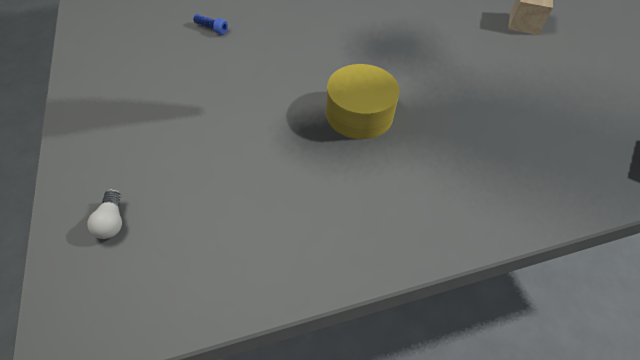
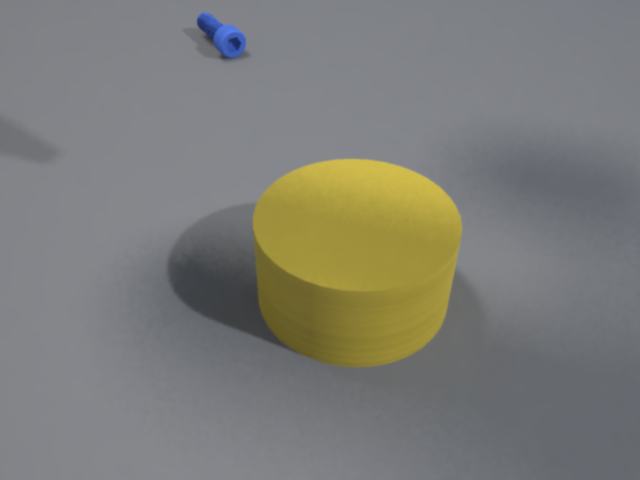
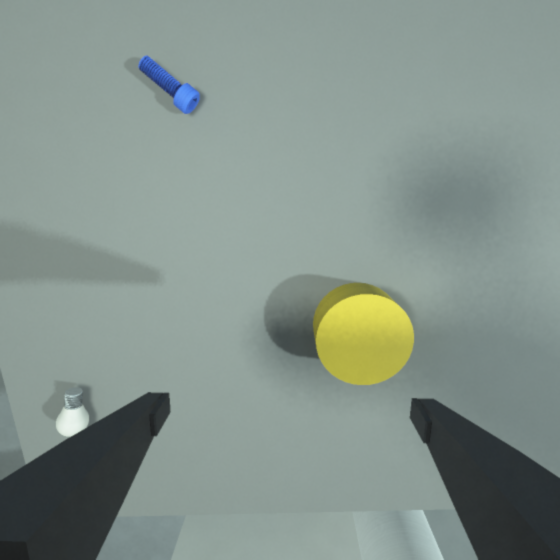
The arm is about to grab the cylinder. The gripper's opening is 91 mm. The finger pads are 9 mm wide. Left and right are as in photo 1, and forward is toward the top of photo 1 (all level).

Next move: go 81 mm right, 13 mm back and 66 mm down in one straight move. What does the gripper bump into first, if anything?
Nothing
